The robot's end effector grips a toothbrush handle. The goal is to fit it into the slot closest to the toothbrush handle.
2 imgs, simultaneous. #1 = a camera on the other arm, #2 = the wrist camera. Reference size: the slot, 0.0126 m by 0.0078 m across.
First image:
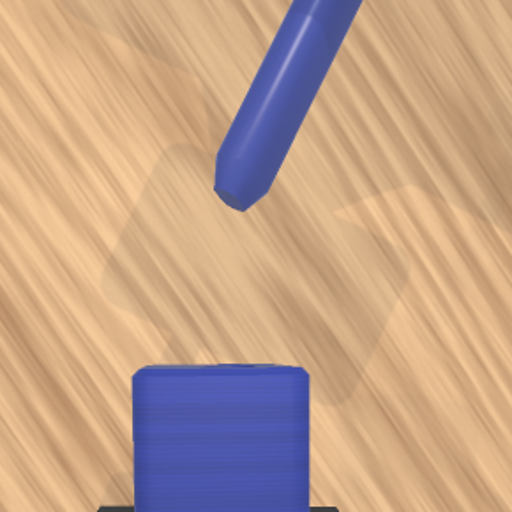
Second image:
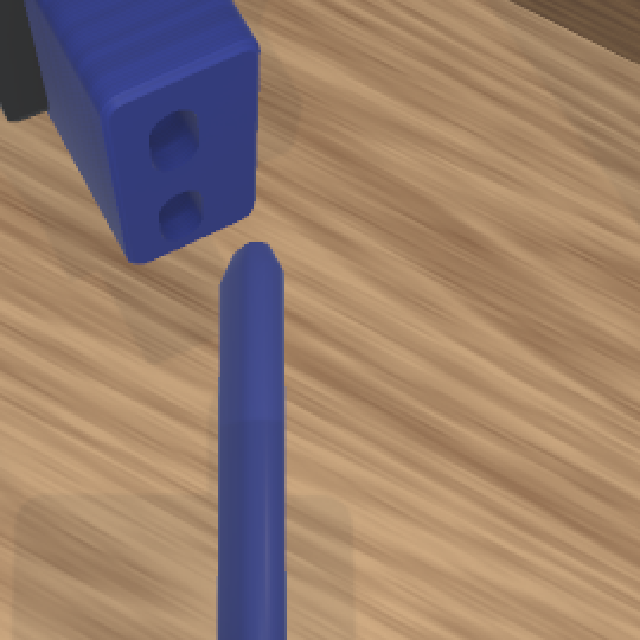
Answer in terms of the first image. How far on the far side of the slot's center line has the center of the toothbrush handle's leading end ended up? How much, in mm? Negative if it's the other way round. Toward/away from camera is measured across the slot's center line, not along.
-5

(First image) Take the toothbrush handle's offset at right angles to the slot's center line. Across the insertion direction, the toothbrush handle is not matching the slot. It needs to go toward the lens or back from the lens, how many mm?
Back from the lens, 5 mm.

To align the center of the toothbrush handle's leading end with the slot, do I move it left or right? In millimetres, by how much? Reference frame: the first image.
0 mm

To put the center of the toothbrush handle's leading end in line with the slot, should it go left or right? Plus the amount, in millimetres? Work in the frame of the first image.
0 mm

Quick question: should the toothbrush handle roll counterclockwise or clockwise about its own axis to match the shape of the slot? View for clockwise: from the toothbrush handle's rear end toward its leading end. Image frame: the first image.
Counterclockwise

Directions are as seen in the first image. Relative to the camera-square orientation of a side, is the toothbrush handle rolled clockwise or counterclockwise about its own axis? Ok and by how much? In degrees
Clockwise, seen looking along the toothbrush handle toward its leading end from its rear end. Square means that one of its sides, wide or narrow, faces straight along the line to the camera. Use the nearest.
30° clockwise

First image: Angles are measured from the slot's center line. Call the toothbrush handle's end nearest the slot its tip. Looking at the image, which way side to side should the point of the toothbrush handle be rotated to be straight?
Right

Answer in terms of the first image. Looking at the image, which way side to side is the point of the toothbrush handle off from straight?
Left

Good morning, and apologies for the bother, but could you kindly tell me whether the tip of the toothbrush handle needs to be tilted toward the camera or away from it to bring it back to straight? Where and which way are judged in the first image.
Away

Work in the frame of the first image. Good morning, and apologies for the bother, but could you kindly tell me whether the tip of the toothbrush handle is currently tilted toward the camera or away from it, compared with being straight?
Toward

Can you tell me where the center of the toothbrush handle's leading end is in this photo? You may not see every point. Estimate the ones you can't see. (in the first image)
(229, 200)

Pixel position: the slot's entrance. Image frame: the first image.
(230, 366)

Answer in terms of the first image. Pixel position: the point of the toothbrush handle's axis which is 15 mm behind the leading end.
(277, 104)

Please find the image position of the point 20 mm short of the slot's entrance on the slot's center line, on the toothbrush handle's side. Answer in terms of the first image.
(229, 229)

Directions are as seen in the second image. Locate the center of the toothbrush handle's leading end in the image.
(251, 252)

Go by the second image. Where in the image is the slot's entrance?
(174, 141)

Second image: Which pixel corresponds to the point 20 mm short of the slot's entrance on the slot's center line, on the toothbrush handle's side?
(238, 252)

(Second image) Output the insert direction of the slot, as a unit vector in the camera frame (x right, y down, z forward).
[-0.46, -0.86, 0.22]

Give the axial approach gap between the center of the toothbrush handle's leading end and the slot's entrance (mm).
23

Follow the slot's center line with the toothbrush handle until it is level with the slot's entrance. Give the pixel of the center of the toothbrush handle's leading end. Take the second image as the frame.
(174, 119)

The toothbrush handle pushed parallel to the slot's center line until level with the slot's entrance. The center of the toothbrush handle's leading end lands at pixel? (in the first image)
(231, 367)
